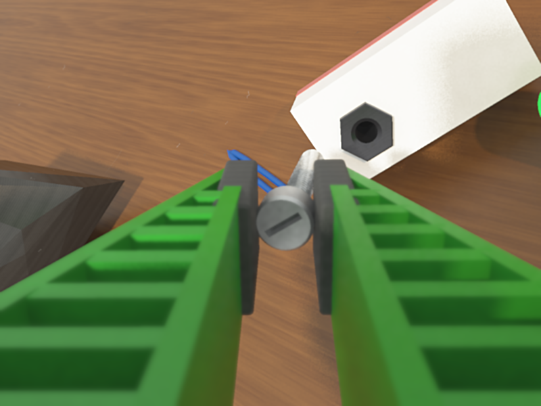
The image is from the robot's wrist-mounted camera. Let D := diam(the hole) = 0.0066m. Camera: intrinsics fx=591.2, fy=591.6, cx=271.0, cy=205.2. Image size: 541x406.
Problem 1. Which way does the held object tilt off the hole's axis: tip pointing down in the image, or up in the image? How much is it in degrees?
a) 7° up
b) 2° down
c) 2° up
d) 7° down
c
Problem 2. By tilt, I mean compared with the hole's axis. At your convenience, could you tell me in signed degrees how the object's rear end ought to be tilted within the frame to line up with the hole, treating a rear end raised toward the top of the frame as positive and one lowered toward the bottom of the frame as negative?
+2°
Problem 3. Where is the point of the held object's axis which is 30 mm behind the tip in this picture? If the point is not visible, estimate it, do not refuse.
(291, 207)
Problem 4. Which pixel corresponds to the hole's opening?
(366, 133)
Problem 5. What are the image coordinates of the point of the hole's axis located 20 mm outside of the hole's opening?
(369, 151)
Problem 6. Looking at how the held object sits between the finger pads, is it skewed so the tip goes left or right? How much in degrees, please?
Right, 11°
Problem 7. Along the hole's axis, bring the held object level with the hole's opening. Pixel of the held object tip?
(317, 132)
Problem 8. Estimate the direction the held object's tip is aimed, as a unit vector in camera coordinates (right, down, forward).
[0.21, -0.38, 0.90]
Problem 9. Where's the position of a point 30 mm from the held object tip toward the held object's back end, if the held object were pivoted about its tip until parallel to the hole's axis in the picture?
(304, 202)
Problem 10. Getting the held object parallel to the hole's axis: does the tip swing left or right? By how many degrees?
Left, 5°
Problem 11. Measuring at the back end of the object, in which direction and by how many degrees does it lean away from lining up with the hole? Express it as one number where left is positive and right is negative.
+5°
